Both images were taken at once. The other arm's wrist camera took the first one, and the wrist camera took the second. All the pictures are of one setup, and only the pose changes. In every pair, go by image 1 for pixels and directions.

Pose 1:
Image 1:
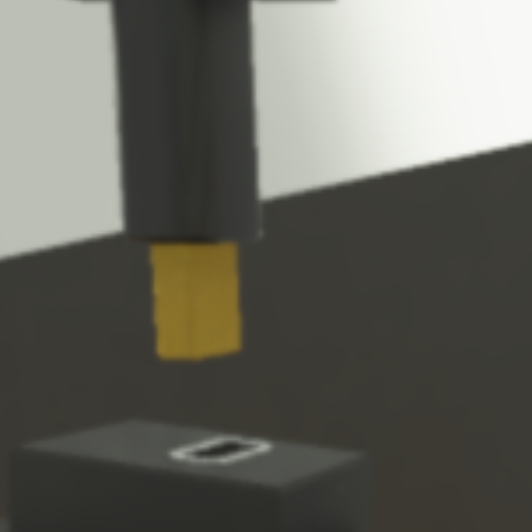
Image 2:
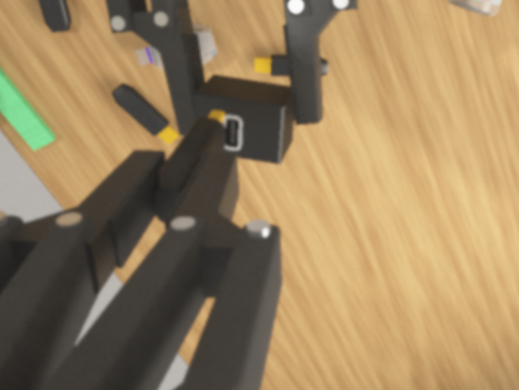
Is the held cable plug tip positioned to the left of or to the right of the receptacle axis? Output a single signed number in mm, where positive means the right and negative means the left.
-2.4
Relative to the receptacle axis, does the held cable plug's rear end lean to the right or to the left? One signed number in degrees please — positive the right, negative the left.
-4
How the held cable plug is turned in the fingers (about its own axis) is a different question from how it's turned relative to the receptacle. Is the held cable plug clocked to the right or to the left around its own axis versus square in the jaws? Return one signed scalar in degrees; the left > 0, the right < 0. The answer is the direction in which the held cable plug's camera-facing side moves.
+4
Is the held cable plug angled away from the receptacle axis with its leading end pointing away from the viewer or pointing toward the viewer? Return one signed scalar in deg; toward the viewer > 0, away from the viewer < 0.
+2
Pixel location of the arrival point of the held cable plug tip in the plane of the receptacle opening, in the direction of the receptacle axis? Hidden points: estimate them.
x=198, y=463

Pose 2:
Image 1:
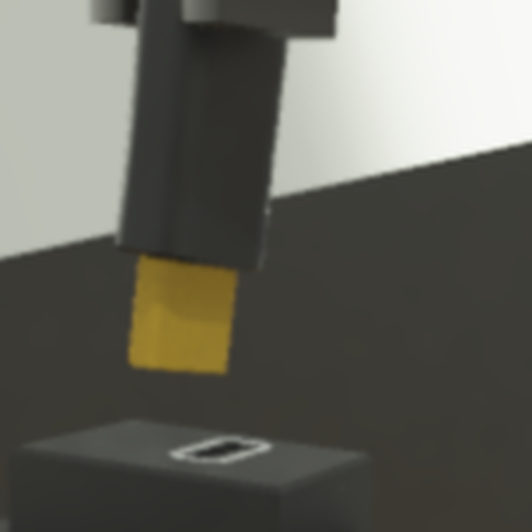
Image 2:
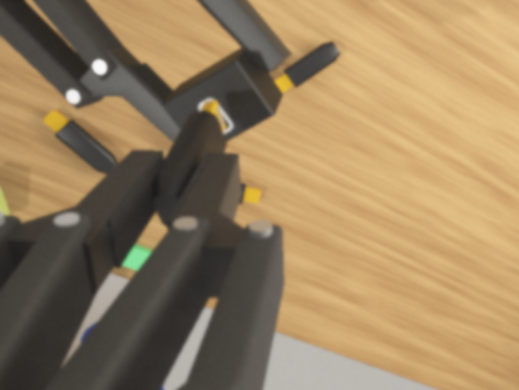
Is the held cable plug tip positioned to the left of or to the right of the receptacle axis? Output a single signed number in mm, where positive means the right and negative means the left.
-4.7
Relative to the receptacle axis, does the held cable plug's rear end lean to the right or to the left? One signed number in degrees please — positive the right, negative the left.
+5
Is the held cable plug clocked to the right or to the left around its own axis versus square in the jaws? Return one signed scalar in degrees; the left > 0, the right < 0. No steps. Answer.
-13
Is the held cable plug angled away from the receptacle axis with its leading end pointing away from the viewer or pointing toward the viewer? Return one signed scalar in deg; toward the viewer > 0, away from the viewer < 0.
+4
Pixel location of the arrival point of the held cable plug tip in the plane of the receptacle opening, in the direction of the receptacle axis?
x=176, y=448

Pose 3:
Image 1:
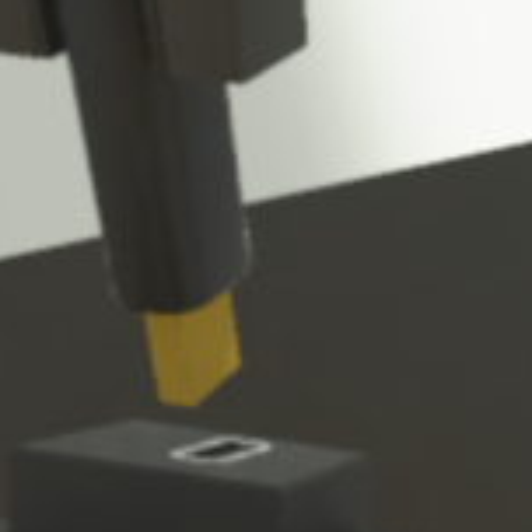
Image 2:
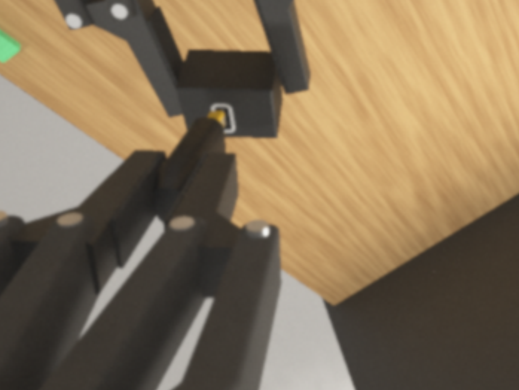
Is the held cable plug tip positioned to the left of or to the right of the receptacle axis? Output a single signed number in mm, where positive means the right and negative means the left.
-2.3
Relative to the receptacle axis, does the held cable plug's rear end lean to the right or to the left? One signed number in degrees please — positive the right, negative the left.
-9
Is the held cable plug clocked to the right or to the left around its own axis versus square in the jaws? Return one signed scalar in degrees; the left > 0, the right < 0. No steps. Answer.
0
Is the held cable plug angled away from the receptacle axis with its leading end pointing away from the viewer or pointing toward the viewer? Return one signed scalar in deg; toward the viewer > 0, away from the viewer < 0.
-19
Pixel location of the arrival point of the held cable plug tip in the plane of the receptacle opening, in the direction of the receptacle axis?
x=199, y=456

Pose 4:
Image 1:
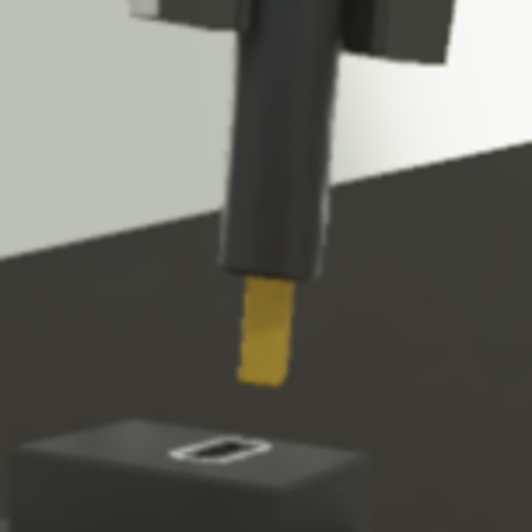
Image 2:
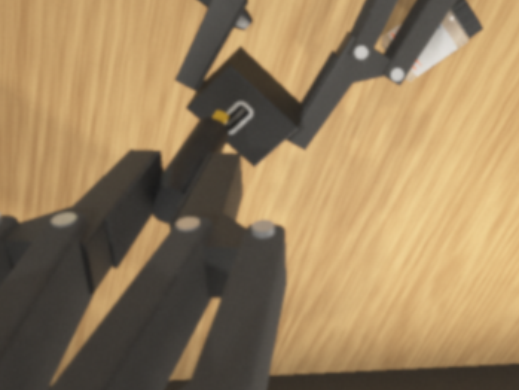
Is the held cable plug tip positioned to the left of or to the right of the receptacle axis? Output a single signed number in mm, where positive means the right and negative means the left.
+4.1
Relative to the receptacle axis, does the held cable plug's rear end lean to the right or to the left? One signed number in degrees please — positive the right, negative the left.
+2
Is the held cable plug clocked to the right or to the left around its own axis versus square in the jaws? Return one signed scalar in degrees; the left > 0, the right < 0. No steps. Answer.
+22
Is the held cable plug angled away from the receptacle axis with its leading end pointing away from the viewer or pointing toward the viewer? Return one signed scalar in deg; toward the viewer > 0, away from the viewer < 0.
-1
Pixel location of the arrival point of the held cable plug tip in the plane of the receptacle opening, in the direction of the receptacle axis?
x=261, y=451

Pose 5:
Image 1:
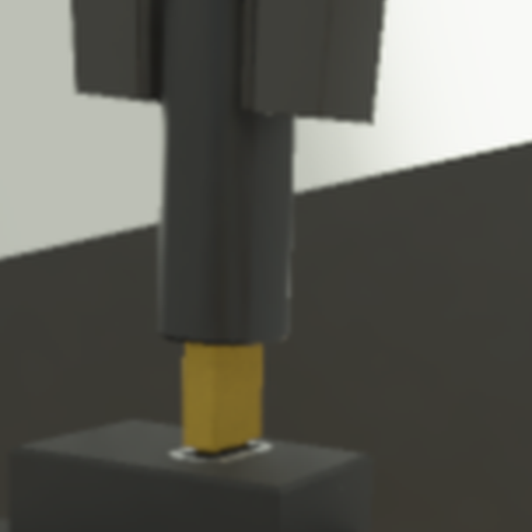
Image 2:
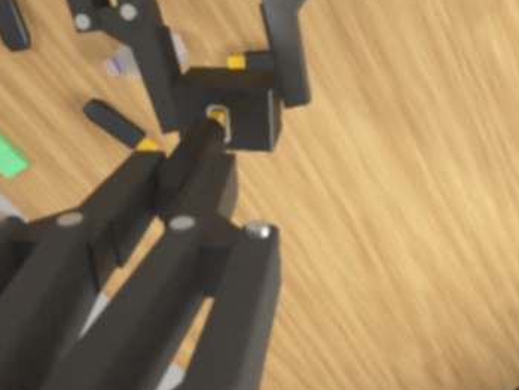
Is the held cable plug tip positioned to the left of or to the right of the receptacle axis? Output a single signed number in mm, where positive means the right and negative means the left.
0.0
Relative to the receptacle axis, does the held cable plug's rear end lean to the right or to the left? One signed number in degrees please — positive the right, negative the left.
0
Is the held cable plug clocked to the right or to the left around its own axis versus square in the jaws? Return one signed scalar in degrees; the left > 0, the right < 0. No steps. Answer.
0
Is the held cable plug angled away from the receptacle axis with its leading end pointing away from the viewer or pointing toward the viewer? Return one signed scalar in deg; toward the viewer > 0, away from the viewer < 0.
0
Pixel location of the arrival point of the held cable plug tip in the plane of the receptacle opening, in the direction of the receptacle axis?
x=222, y=450
